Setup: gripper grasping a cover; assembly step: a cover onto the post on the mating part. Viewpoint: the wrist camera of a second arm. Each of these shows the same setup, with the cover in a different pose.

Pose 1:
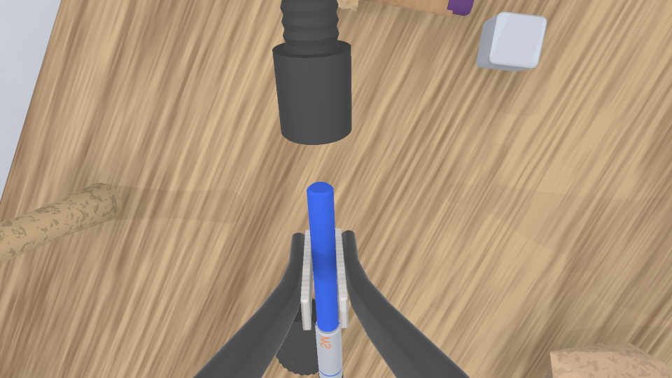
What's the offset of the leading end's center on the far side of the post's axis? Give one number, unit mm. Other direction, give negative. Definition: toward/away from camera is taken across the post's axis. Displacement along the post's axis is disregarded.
0.0
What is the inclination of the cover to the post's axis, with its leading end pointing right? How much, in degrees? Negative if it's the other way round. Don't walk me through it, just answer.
0
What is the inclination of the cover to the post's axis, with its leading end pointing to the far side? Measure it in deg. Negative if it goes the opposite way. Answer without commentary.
0
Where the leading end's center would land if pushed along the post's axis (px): (319, 187)
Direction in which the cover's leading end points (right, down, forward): [0.04, 0.85, 0.53]

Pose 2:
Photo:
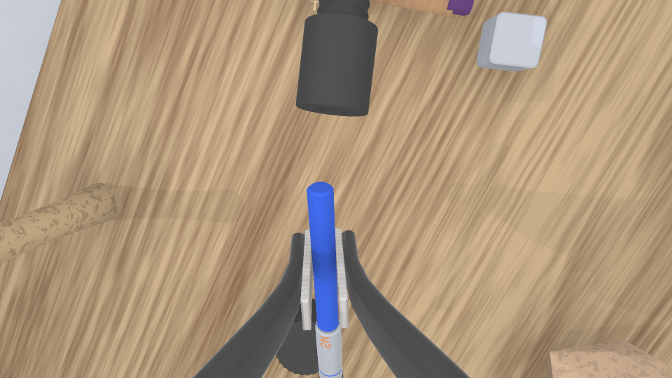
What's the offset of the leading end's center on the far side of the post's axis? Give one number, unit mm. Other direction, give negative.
-0.5
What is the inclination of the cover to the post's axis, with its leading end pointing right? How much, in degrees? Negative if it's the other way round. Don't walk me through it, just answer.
-9
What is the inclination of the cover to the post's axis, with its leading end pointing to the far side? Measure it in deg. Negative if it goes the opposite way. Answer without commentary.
-29
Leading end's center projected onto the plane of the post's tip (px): (334, 187)
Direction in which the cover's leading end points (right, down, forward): [-0.12, 0.99, 0.06]

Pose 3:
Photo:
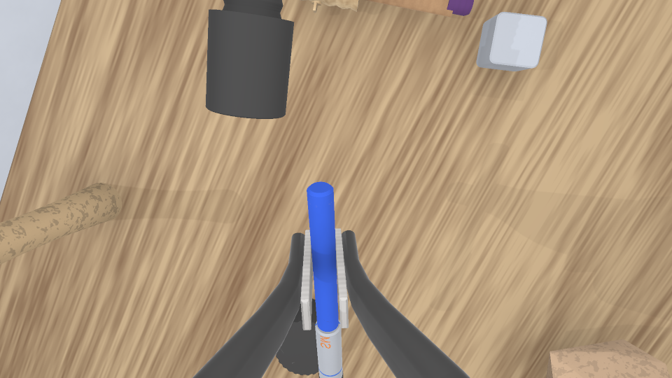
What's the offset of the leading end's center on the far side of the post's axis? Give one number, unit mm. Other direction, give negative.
-4.8
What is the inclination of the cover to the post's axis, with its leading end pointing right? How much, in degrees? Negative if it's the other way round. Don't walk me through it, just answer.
-11
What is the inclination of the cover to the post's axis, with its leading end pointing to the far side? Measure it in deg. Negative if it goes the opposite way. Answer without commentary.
-12
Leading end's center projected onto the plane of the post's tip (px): (260, 203)
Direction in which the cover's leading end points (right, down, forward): [-0.13, 0.94, 0.32]

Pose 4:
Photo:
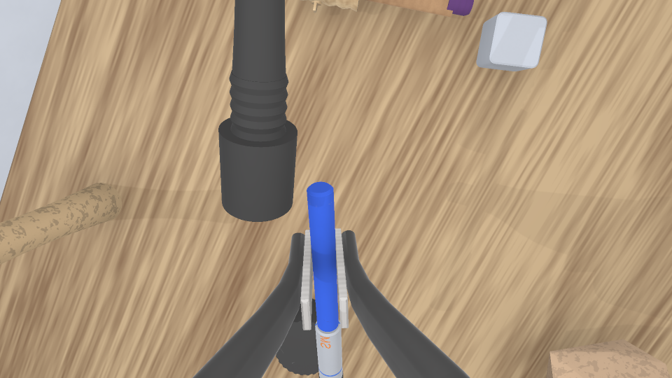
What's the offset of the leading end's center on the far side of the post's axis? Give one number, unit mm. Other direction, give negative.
-6.2
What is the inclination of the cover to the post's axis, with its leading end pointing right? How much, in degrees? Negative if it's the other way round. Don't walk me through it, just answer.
-8
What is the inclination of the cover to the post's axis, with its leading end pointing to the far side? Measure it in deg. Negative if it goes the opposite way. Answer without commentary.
2
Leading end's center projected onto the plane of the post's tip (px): (258, 206)
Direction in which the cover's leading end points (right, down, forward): [-0.11, 0.84, 0.54]

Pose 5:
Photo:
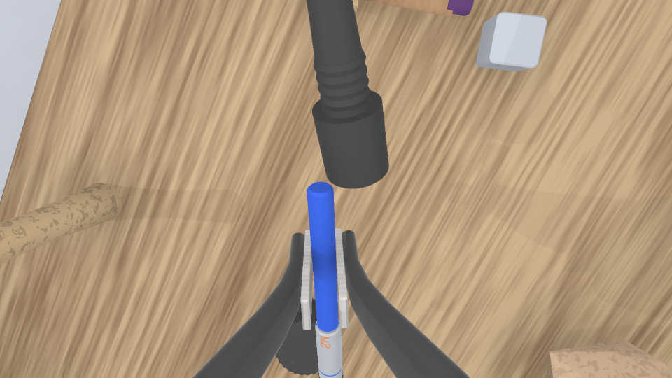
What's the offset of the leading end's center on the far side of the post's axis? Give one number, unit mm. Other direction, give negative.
5.4
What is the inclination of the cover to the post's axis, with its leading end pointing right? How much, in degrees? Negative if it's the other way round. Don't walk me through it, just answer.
8
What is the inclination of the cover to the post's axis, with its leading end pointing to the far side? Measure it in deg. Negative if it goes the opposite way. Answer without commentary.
7
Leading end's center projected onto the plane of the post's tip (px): (357, 176)
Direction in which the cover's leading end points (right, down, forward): [0.17, 0.77, 0.62]

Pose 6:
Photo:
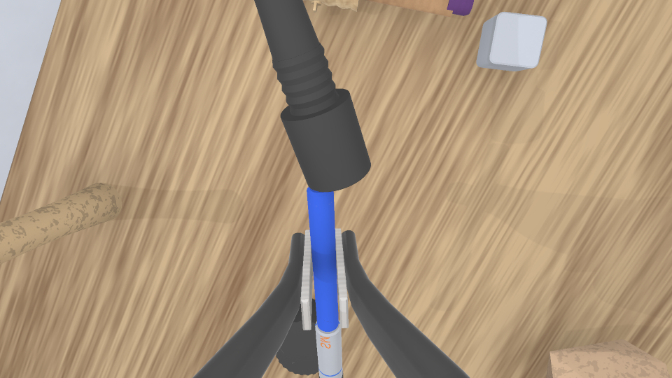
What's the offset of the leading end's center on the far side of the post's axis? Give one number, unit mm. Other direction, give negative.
-0.6
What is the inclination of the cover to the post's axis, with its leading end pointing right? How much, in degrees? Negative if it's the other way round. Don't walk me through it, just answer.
16
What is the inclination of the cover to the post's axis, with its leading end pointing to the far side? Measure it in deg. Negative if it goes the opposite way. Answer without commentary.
-2
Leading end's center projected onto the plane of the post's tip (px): (339, 187)
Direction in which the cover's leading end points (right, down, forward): [0.30, 0.82, 0.49]

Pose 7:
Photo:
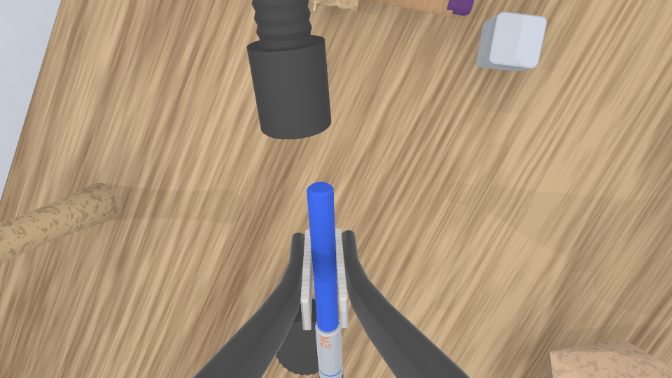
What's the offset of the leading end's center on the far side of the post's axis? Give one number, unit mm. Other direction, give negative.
1.3
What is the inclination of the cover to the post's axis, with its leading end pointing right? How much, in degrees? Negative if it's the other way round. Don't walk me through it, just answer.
2
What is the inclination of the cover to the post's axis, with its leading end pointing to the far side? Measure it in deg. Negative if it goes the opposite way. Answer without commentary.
-2
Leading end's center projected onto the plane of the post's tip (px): (301, 186)
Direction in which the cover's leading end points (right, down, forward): [0.08, 0.86, 0.51]
